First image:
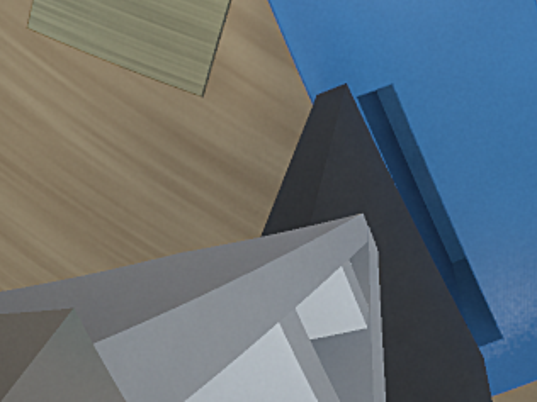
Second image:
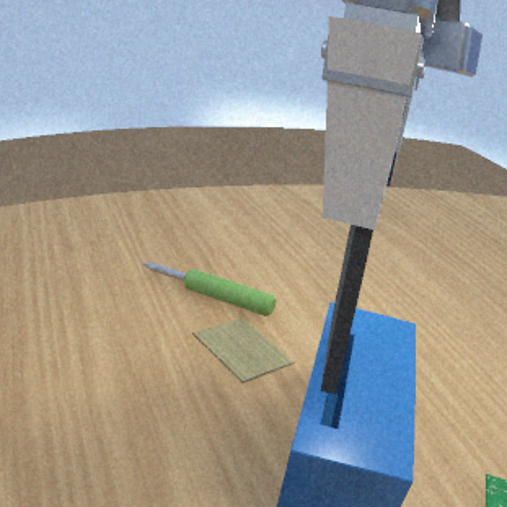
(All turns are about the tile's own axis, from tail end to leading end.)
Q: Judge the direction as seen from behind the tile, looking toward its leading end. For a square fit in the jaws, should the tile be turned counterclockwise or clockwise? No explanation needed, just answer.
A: Clockwise
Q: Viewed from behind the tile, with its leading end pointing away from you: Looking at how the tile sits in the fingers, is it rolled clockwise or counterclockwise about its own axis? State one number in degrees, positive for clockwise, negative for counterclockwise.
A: -6
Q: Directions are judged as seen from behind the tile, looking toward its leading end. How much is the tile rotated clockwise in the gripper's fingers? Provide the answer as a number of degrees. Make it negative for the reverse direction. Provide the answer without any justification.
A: -6
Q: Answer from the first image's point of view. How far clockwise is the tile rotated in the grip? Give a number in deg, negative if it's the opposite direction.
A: -6
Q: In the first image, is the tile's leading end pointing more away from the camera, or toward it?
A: Away
